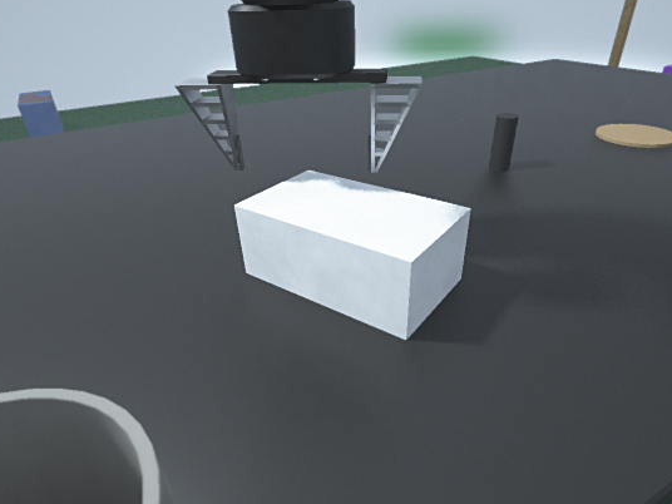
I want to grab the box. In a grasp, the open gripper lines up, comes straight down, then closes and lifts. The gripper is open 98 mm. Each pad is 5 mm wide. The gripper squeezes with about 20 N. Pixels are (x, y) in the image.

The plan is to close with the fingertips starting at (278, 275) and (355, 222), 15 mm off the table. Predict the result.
It's held firmly, and lifts cleanly.
